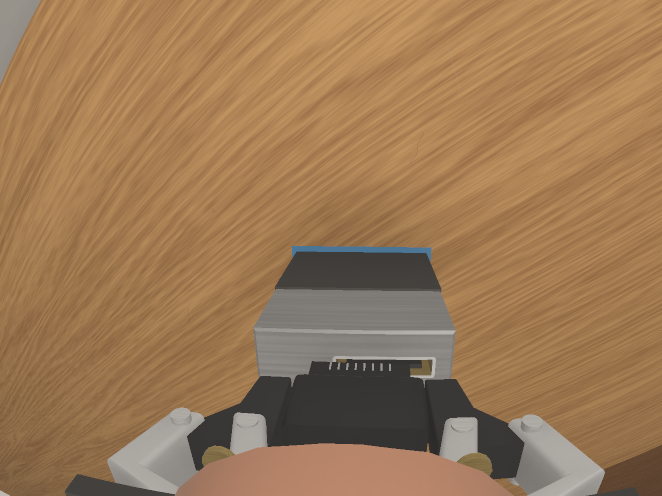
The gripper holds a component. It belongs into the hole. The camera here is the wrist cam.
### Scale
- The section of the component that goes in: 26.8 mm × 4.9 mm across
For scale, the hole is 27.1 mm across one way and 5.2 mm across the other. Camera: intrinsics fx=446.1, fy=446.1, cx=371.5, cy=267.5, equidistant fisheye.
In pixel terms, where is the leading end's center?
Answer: [360, 369]

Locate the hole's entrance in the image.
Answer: [384, 367]

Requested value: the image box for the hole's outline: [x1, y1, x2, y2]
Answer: [335, 358, 432, 375]

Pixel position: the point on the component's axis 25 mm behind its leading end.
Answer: [355, 428]

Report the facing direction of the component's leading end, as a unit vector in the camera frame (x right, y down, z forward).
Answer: [0.02, -0.35, 0.94]

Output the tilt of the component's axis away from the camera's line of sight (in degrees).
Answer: 34°

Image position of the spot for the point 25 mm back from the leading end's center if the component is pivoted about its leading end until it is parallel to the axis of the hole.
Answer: [357, 424]

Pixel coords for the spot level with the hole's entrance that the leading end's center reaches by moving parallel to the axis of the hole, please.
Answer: [360, 366]

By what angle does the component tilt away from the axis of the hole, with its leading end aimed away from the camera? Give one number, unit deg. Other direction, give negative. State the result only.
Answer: -3

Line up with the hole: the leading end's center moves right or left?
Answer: Right

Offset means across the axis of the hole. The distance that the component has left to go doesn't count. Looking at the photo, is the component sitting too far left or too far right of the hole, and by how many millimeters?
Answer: Too far left, 6.6 mm
